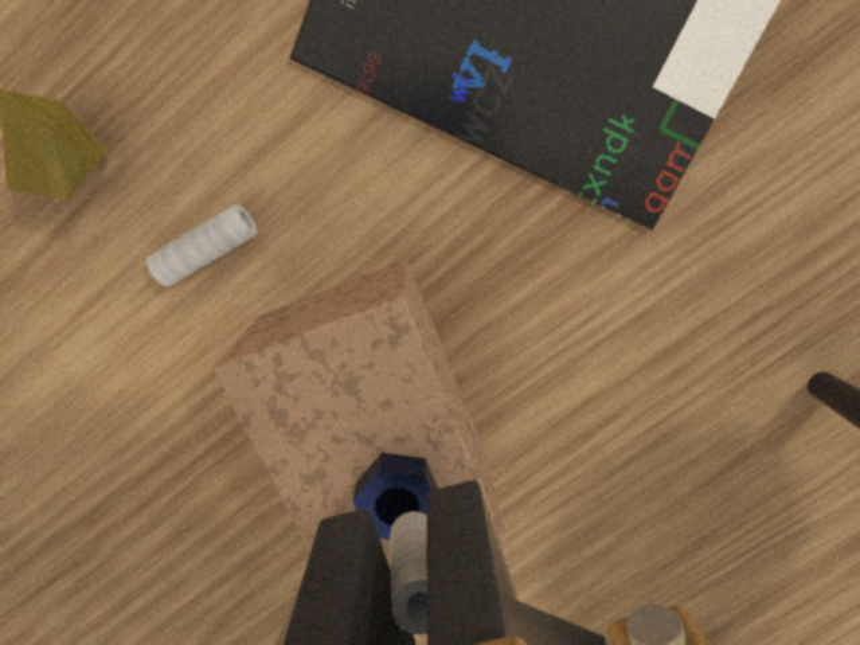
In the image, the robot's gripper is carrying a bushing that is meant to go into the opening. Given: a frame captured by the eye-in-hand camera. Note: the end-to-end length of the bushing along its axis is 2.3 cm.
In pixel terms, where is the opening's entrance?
x=397, y=507
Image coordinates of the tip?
x=413, y=534
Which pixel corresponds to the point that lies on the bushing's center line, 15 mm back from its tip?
x=417, y=576
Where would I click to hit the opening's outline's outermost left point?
x=374, y=506
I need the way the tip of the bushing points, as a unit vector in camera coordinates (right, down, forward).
[-0.07, -0.06, 1.00]
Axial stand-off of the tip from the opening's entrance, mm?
8.9 mm
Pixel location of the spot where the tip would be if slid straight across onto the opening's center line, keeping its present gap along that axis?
x=395, y=537
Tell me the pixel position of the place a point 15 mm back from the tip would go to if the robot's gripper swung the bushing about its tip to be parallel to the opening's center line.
x=412, y=599
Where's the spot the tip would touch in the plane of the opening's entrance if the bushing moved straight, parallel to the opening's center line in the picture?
x=414, y=504
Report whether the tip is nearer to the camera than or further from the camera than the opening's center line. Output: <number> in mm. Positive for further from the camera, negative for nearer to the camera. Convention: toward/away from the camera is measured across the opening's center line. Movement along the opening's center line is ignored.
-0.7
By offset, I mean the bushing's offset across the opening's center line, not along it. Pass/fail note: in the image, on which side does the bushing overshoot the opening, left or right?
Right
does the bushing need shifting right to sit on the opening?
no
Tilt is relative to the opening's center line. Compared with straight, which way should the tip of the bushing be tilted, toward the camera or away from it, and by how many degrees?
Toward the camera, 14°
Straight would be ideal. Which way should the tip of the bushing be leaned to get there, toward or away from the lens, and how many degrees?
Toward the lens, 14°
